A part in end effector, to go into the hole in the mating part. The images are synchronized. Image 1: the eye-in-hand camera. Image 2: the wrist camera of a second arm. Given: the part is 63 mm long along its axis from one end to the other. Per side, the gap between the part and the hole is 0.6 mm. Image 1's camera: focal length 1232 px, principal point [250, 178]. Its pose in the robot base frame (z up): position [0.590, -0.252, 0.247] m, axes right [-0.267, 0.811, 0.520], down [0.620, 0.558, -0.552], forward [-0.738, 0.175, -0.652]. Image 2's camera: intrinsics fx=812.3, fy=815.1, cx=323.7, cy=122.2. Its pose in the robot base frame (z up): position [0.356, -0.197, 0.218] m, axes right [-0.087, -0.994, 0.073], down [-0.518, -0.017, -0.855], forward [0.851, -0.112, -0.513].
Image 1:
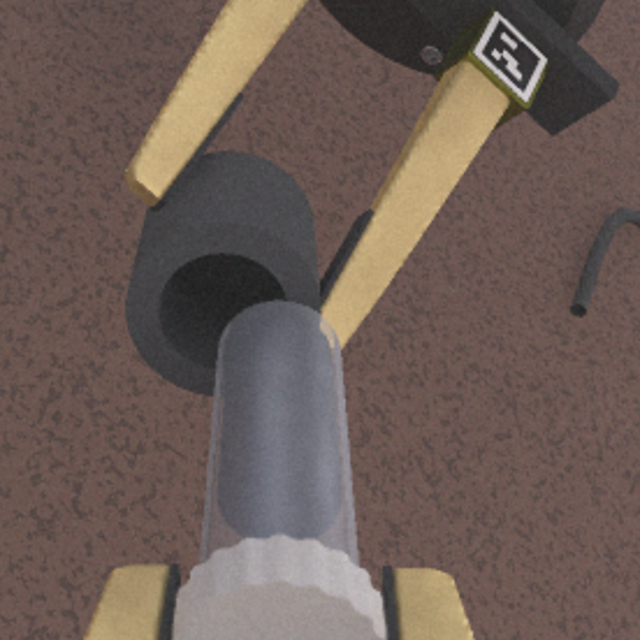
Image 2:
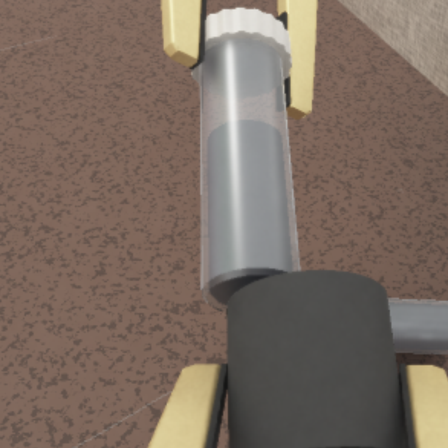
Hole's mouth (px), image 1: [223, 312]
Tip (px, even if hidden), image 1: [279, 350]
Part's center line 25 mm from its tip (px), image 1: [279, 450]
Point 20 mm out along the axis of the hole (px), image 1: [218, 381]
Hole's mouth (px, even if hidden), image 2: [307, 304]
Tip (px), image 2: [252, 296]
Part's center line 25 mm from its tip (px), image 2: [246, 181]
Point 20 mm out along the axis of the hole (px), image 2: [300, 209]
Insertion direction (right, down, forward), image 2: [0.08, 0.82, -0.57]
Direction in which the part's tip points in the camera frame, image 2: [0.10, 0.80, -0.60]
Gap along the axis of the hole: 1.9 mm
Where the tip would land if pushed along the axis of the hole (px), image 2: [252, 305]
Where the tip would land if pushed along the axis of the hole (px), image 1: [279, 344]
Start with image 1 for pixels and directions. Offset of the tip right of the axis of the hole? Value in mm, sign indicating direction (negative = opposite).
8.6
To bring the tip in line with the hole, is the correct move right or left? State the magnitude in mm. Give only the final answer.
8.6 mm left
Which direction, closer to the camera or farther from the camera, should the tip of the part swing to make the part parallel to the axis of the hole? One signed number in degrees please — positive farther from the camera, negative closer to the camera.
2
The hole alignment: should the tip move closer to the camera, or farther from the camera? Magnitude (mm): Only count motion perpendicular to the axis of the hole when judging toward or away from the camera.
5.3 mm closer
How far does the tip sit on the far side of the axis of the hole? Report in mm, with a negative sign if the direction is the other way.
5.3
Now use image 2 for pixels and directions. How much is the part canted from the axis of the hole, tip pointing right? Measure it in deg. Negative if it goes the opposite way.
1
